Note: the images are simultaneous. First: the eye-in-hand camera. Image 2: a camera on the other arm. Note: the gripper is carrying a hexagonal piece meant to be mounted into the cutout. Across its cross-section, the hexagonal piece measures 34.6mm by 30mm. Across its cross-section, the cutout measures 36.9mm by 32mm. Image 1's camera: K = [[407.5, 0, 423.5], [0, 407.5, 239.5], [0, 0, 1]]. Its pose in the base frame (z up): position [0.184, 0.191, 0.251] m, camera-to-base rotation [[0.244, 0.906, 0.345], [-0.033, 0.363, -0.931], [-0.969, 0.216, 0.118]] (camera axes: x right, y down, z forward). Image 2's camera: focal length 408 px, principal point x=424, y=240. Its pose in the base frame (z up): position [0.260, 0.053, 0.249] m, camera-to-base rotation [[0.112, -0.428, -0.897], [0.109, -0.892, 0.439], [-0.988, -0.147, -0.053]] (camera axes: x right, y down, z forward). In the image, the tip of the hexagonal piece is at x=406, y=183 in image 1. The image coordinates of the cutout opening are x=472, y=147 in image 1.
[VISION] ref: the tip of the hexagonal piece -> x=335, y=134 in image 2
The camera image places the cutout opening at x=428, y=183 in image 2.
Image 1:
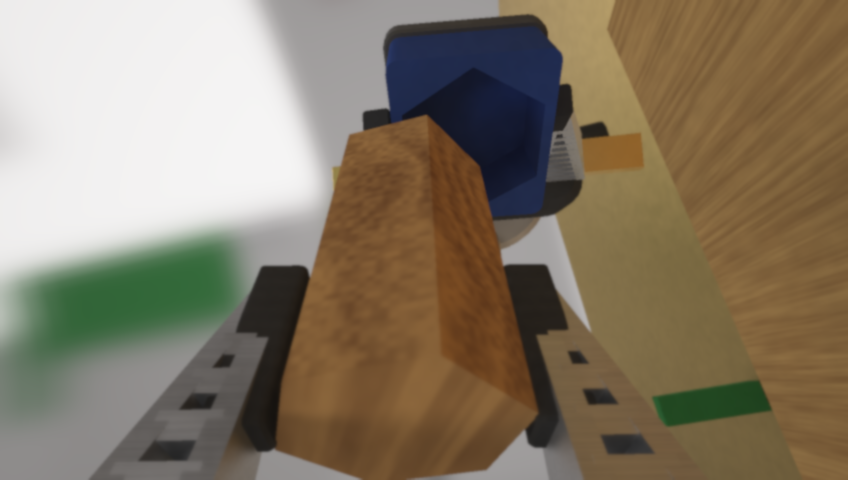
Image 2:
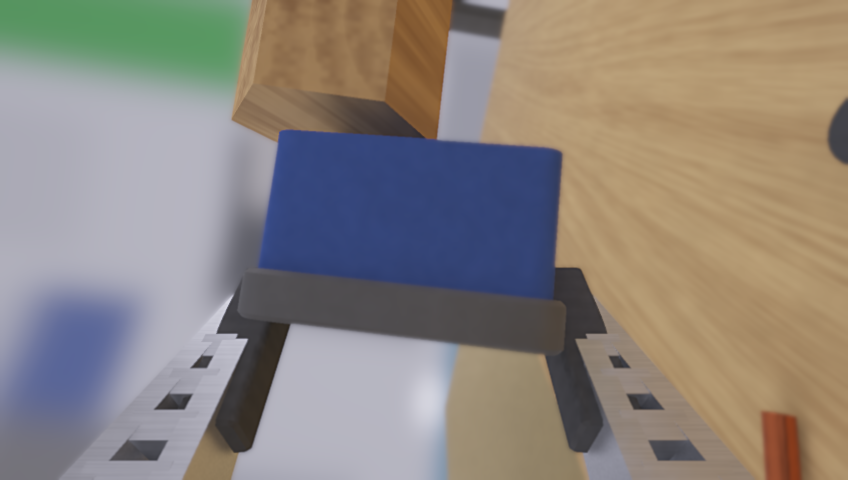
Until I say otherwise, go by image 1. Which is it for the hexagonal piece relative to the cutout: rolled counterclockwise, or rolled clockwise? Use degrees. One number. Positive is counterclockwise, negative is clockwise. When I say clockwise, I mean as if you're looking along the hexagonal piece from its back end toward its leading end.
-20

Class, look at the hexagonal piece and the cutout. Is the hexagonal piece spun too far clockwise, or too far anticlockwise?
clockwise

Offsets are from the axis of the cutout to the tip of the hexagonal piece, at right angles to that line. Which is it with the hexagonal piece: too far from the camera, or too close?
Too far from the camera, 4.2 mm.

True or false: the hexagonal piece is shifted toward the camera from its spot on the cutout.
False

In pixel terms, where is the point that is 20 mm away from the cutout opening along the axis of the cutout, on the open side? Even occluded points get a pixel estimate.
x=483, y=194

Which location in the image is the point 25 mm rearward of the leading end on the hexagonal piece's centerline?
x=405, y=254

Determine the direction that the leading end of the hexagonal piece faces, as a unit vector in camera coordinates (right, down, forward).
[-0.02, -0.65, 0.76]

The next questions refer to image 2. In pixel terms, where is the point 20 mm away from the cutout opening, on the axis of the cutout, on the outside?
x=440, y=75

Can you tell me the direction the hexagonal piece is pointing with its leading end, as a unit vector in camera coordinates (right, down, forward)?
[-0.11, 0.99, -0.12]

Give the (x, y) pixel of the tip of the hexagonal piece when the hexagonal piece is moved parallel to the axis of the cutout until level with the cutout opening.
x=330, y=168

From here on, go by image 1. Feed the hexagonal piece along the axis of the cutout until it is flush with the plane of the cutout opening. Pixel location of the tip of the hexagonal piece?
x=407, y=170
